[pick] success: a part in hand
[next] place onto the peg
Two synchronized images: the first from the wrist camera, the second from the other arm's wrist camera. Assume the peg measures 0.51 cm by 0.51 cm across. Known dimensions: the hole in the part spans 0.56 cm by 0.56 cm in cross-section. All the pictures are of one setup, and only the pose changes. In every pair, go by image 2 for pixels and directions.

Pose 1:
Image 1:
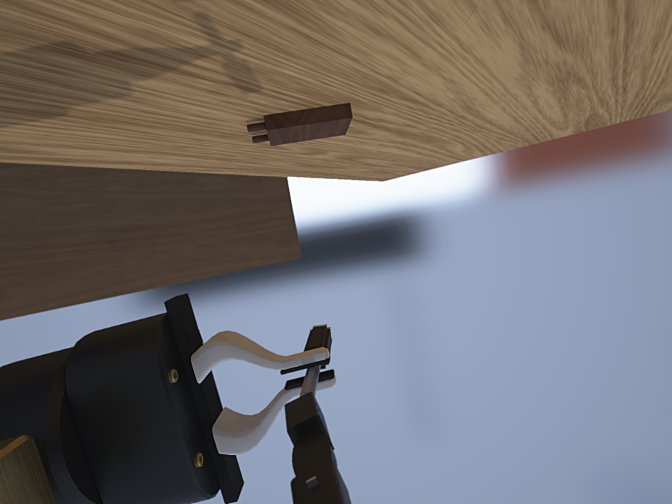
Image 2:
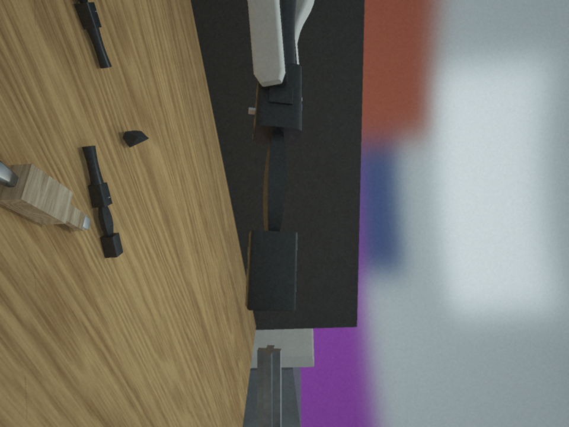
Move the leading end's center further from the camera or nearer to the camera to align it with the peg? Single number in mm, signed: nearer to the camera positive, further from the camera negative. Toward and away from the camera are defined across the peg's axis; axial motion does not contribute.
0.0
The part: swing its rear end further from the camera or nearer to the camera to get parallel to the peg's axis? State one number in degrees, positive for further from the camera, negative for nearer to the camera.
-11
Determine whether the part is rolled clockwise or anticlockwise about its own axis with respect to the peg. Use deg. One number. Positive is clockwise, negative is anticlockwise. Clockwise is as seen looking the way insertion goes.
-16
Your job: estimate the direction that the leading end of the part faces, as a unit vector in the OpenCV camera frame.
[-0.03, 0.98, -0.17]

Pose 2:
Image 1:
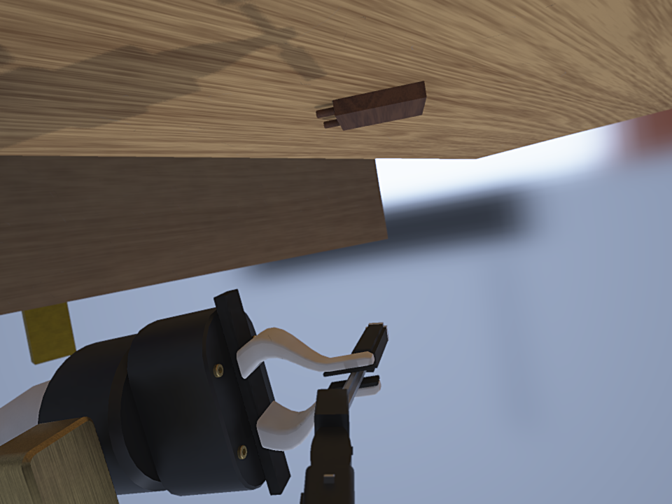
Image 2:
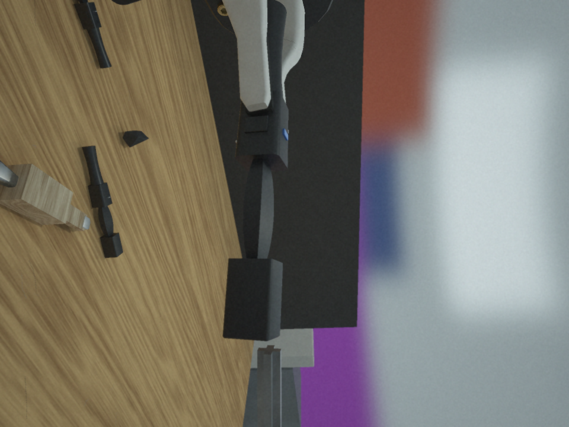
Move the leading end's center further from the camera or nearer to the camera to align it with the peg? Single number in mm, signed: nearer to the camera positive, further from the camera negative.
-0.8
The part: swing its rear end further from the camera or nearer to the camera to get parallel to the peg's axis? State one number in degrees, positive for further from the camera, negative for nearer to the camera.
-14
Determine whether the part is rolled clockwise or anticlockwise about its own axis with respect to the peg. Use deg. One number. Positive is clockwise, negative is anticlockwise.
7
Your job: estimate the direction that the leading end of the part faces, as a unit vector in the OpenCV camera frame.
[-0.04, 0.97, -0.23]

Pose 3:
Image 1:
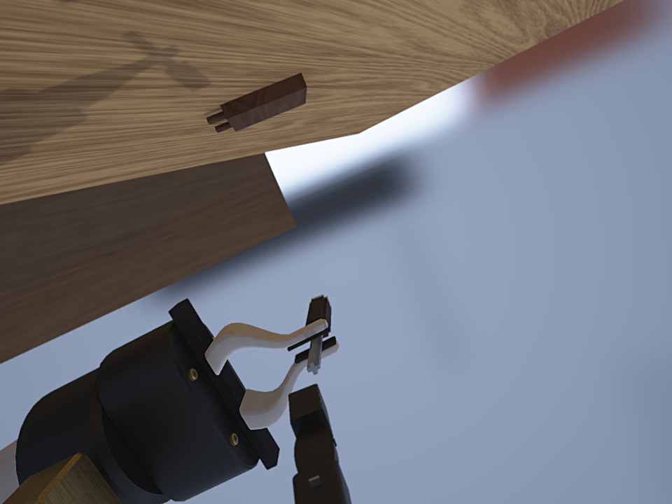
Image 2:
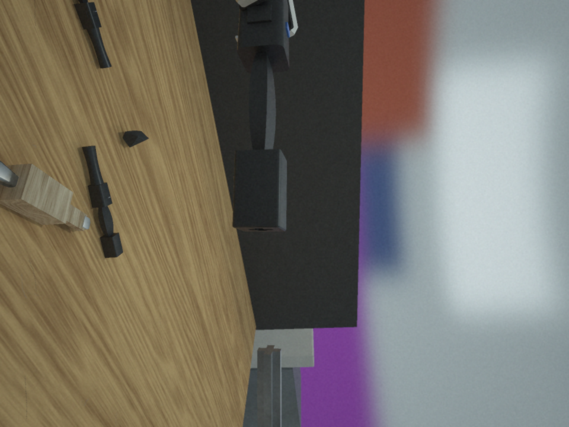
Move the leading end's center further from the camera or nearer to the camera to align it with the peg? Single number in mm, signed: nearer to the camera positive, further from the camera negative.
0.5
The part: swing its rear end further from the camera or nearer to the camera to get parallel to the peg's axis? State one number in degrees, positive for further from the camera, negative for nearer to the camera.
-9
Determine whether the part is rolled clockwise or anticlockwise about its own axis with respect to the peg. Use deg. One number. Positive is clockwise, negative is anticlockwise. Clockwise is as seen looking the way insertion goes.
2
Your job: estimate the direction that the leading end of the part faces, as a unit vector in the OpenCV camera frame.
[-0.01, 0.99, -0.14]

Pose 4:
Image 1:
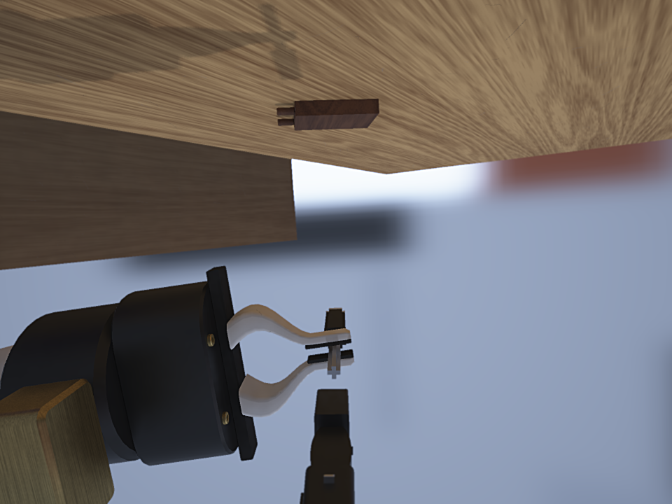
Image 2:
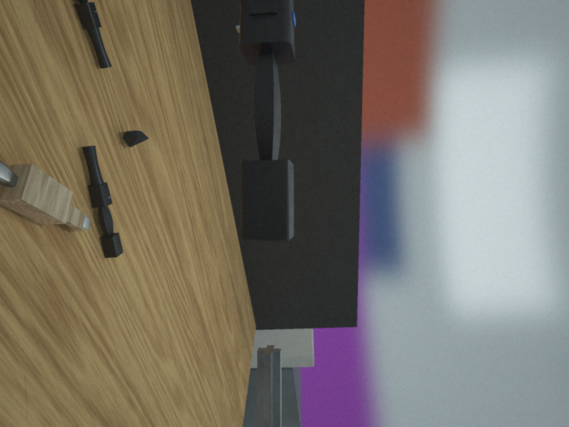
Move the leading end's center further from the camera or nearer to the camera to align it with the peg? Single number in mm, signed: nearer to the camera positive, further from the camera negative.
0.0
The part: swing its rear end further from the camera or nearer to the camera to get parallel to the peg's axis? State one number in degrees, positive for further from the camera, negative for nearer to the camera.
0
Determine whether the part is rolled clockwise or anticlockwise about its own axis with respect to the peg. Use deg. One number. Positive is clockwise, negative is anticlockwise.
0
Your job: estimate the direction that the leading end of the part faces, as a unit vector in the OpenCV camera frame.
[0.00, 1.00, 0.02]

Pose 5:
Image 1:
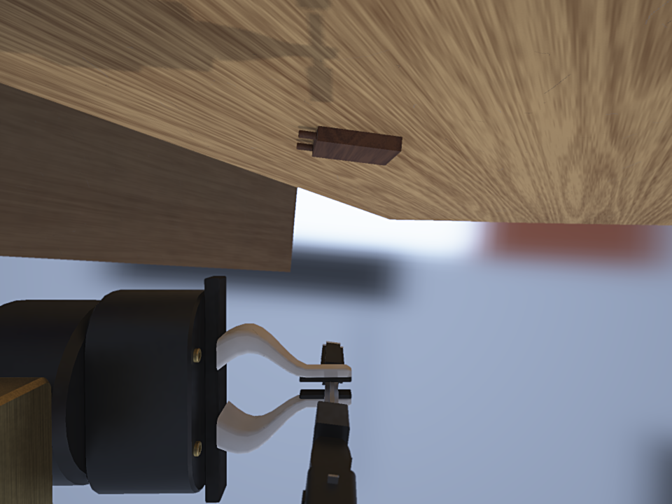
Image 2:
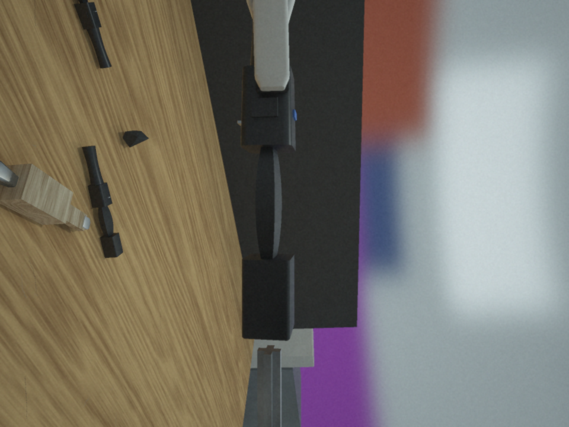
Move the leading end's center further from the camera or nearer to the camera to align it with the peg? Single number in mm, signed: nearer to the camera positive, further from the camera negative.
0.0
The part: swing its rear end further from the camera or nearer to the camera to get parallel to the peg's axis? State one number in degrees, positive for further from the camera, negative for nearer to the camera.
0
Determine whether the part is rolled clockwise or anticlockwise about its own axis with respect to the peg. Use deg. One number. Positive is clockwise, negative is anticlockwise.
0
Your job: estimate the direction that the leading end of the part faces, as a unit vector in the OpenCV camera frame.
[0.00, 1.00, 0.02]
